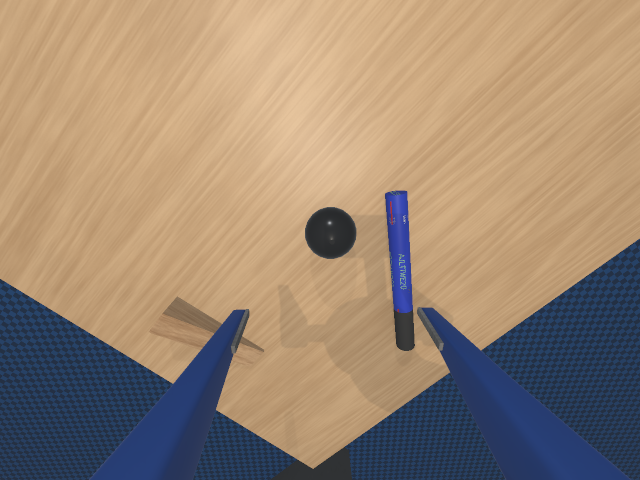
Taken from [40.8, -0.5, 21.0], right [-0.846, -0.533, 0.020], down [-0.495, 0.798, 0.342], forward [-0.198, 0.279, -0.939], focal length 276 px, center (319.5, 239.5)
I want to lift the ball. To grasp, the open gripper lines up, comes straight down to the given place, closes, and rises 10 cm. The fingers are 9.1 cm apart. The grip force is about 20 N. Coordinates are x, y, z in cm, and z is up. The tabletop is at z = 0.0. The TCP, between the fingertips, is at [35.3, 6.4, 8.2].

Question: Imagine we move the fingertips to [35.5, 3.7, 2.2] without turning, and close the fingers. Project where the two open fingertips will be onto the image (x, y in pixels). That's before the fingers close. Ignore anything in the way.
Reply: [281, 234] and [407, 233]

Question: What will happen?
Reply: It's held firmly, and lifts cleanly.
